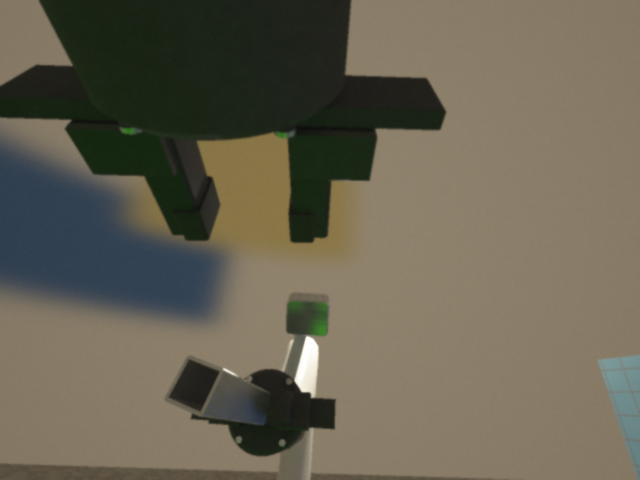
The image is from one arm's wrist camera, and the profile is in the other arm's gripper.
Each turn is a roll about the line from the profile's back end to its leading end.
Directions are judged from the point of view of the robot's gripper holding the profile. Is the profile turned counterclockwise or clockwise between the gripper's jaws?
Counterclockwise

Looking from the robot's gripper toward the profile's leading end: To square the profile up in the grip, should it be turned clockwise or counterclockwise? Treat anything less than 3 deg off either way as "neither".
Clockwise
